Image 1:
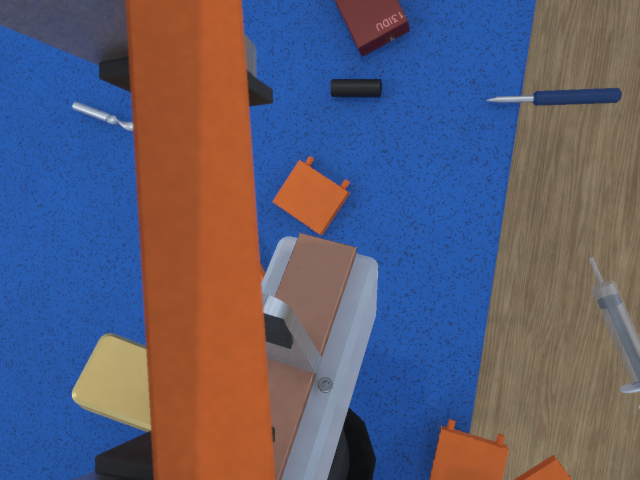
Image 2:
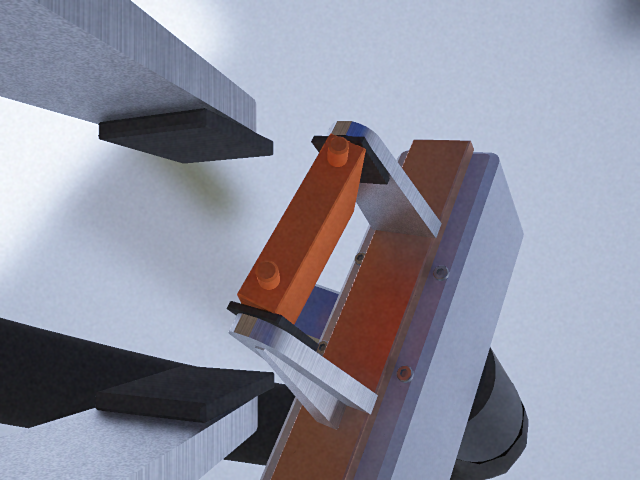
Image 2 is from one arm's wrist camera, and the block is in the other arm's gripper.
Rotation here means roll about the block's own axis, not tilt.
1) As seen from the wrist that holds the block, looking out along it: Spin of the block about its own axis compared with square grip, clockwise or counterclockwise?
Counterclockwise
